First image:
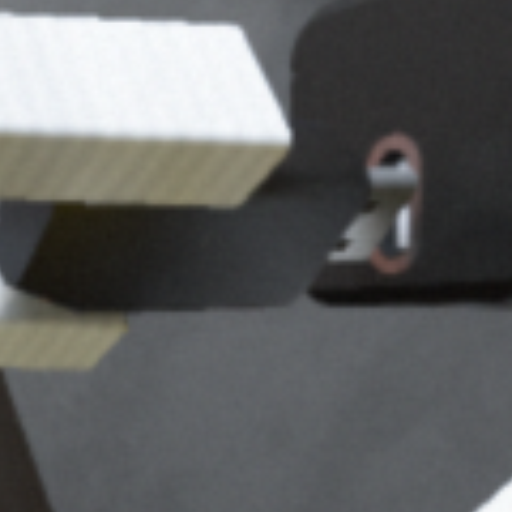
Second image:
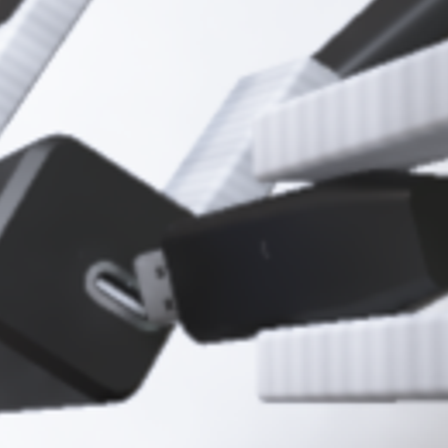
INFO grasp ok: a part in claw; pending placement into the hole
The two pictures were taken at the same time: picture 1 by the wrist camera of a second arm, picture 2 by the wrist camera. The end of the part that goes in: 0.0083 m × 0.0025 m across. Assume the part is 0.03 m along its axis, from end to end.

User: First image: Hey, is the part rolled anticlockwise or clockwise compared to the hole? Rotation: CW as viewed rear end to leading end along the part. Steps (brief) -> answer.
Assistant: Across its leading end, its midline runs from (354,256) to (416,171)
Matched to the hole, that would run from (386,268) to (382,161)
So it's rolled about 44° clockwise
So: clockwise
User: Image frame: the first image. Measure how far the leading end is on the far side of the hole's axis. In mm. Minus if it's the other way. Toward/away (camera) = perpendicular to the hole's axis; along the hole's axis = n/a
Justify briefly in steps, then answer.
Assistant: The first image: leading end at (384,215), hole at (393,204)
The second image: leading end at (150,290), hole at (126,296)
Let g be the gap along the axis, d the offset away from the first image's camera, and s the offset downward in the first image
s ≈ 0.9 mm
In the first image it looks 0.5 mm out along the axis: 0.72 g + 0.69 d = 0.5
In the second image it looks 2.2 mm out along the axis: 0.63 g - 0.61 d + 0.48 s = 2.2
Solving: g = 1.7 mm, d = -1.1 mm
So: -1.1
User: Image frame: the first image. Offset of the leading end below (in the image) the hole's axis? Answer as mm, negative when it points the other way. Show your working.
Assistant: Leading end at (384,215), hole at (393,204)
Gap along the axis ≈ 1.7 mm
Pushed straight in, it lands at (404,215)
Its miss has a component of 11.3 px toward the bottom of the picture
Scale that way ≈ 13.18 px/mm
Offset = 11.3 / 13.18 = 0.9 mm
So: 0.9
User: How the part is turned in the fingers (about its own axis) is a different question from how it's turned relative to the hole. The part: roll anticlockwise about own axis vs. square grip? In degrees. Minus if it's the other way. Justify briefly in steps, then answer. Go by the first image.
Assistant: Across its leading end, its midline runs from (354,256) to (416,171)
Square in the fingers, that would run from (348,247) to (423,180)
So it's rolled about 13° anticlockwise
So: 13
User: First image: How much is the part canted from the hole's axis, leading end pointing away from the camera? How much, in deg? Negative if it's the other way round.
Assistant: 1
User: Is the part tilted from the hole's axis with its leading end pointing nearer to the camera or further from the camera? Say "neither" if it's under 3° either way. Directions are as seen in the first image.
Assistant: neither
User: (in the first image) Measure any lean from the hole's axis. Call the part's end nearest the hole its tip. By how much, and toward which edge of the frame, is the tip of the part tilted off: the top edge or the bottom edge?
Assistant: 2° toward the top edge
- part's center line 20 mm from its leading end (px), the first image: (146,220)
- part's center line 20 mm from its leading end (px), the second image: (325,255)
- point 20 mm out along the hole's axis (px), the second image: (287,260)
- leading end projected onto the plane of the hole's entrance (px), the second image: (138,293)
